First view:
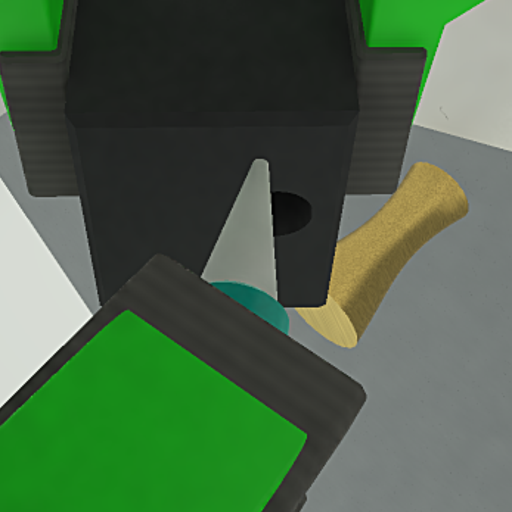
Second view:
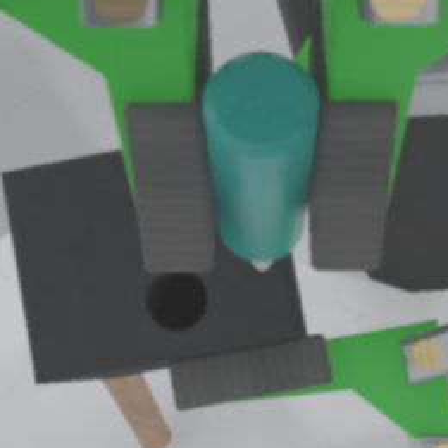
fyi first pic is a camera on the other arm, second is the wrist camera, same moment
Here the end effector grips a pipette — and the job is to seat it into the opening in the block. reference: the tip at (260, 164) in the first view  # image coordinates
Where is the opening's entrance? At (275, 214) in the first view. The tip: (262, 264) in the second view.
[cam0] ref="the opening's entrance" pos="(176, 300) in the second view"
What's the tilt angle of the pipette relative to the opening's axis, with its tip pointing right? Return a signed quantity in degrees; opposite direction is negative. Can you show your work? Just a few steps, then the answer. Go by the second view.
Tip at (262, 264)
50 mm back along its center line: (260, 127)
If it were straight, that would be at (231, 218)
The difference has a component of 28.9 px right
At about 10.48 px/mm, that's 28.9 / 10.48 = 2.8 mm
Its back end leans asin(2.8 / 50) = 3° that way, so its tip points left
So: -3

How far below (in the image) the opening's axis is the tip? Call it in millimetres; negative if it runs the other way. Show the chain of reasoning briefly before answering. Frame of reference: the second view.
Tip at (262, 264), opening at (176, 300)
Gap along the axis ≈ 3.1 mm
Pushed straight in, it lands at (263, 266)
Its miss has a component of 32.9 px toward the top of the picture
Scale that way ≈ 7.01 px/mm
Offset = 32.9 / 7.01 = 4.7 mm
So: -4.7

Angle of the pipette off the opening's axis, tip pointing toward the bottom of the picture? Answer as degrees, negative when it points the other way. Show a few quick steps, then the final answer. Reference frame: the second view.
Tip at (262, 264)
50 mm back along its center line: (260, 127)
If it were straight, that would be at (231, 218)
The difference has a component of 92.9 px toward the top of the picture
At about 10.4 px/mm, that's 92.9 / 10.4 = 8.9 mm
Its back end leans asin(8.9 / 50) = 10° that way, so its tip points toward the bottom of the picture
So: 10
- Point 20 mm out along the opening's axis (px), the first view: (284, 363)
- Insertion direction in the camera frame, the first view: [0.01, -0.79, 0.61]
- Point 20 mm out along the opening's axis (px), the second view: (155, 291)
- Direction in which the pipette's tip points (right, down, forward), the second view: [0.01, 0.25, 0.97]
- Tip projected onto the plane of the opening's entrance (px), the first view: (259, 142)

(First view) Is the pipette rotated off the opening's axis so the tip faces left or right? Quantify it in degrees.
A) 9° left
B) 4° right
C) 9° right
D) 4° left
C

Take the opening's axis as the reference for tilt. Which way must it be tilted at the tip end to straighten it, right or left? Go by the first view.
left
